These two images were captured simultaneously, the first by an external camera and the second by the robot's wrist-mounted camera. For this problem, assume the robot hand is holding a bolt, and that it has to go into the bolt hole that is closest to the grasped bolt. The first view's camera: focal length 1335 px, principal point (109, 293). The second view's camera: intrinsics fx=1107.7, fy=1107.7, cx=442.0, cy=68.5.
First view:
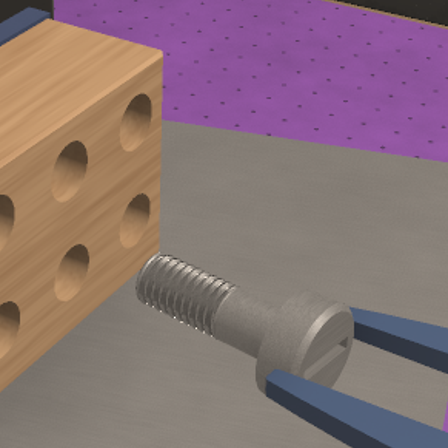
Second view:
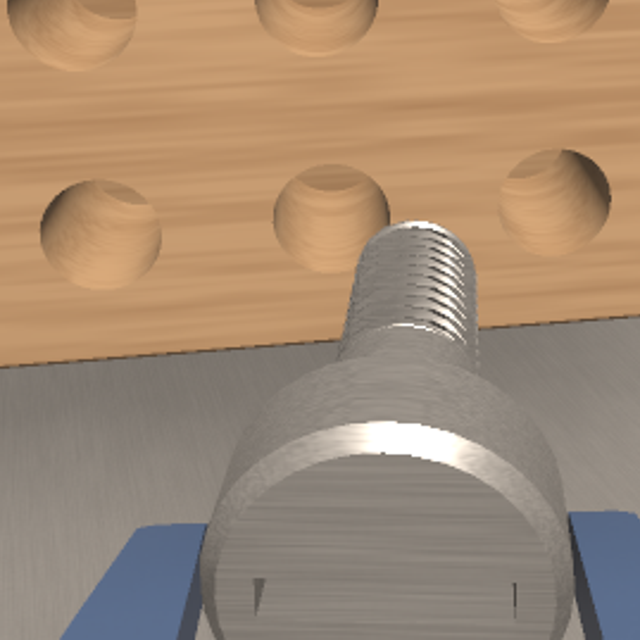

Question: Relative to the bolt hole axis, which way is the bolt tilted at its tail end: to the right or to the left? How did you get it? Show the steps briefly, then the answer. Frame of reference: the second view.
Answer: Tip at (416, 273)
50 mm back along its center line: (398, 461)
If it were straight, that would be at (447, 458)
The difference has a component of 49.2 px to the left
At about 8.41 px/mm, that's 49.2 / 8.41 = 5.9 mm
Its tail end leans asin(5.9 / 50) = 7° that way, so its tip points to the right
Final answer: Left
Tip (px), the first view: (152, 276)
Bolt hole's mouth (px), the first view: (72, 272)
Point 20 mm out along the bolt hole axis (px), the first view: (119, 290)
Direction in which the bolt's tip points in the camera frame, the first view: [-0.76, -0.37, 0.53]
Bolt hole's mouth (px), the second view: (331, 219)
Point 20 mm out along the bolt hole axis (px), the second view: (332, 266)
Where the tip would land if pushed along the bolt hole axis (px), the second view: (406, 214)
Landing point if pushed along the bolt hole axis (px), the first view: (93, 255)
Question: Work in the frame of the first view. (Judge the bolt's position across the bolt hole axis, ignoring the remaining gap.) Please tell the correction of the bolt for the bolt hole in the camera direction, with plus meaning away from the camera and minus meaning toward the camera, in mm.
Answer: -10.6 mm
